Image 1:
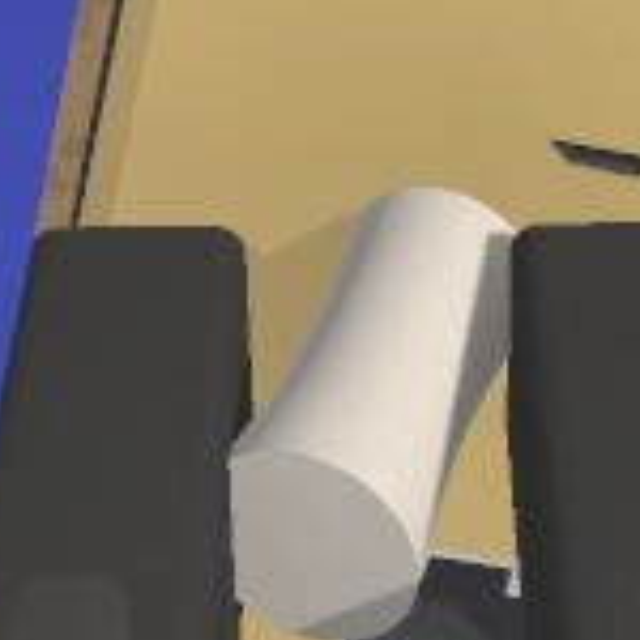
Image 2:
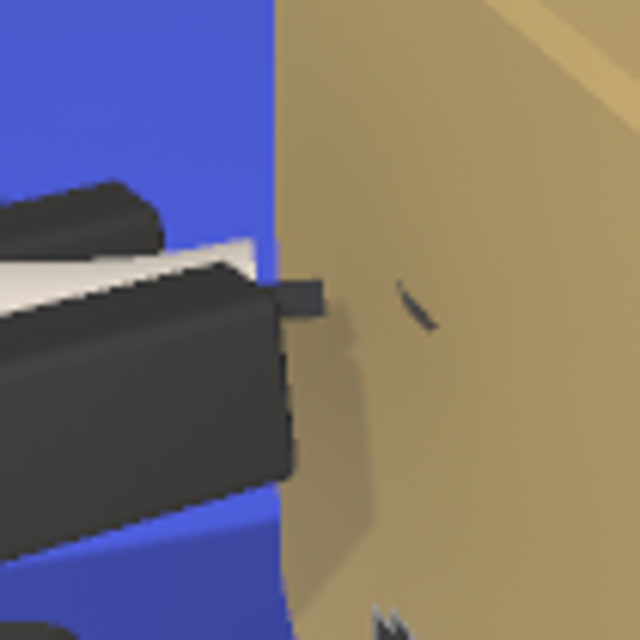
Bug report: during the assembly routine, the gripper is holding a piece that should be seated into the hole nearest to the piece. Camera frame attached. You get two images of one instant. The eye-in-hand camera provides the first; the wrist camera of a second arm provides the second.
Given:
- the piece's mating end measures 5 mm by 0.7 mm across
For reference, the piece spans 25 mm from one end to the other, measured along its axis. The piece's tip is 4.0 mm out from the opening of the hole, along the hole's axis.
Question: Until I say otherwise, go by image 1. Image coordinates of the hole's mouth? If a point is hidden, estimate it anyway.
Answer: [606, 161]

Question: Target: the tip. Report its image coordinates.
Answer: [469, 216]

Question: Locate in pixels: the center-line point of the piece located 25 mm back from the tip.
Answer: [306, 544]

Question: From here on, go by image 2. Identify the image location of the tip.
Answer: [324, 300]

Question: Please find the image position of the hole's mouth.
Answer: [416, 311]

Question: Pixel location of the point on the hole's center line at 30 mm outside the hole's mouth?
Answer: [13, 418]

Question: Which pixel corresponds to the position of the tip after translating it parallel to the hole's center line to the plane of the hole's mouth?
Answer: [372, 287]

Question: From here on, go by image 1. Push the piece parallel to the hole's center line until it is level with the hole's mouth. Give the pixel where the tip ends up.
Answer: [466, 169]

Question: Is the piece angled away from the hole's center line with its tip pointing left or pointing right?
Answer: right

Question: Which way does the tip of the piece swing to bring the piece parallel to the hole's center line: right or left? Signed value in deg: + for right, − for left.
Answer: -18

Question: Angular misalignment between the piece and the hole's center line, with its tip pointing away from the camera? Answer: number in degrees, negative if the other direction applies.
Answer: 5

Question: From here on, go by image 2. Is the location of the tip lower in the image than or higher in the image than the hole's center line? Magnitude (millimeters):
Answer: higher, 2.5 mm

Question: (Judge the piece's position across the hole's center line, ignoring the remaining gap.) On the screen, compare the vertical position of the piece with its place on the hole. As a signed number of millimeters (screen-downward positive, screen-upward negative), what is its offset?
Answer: -2.5 mm

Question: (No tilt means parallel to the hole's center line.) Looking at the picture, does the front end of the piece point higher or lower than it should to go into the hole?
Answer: lower

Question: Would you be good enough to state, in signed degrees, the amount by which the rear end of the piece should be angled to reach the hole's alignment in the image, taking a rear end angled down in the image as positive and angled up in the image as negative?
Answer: +10°
